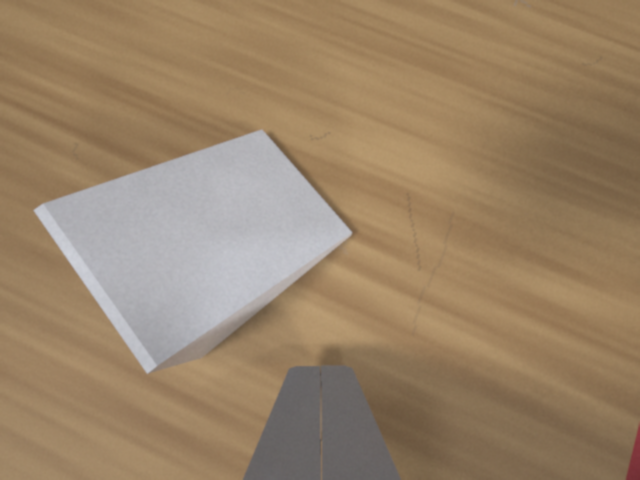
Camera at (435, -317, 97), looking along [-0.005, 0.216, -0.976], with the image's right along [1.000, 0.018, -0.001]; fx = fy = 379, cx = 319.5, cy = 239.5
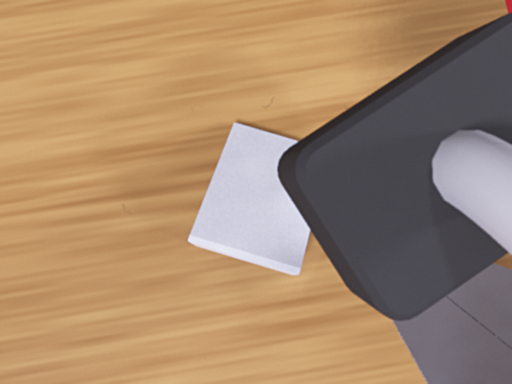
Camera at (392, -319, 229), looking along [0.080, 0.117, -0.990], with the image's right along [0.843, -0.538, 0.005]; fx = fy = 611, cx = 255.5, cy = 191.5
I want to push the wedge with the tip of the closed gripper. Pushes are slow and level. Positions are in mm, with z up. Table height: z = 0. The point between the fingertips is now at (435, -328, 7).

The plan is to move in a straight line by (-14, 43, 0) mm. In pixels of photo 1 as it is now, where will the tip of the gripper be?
(267, 197)

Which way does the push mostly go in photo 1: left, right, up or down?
up

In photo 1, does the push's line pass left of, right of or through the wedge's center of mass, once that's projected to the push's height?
Right of it

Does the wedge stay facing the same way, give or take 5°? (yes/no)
no

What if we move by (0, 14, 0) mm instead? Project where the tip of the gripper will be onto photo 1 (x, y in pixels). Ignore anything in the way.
(321, 316)
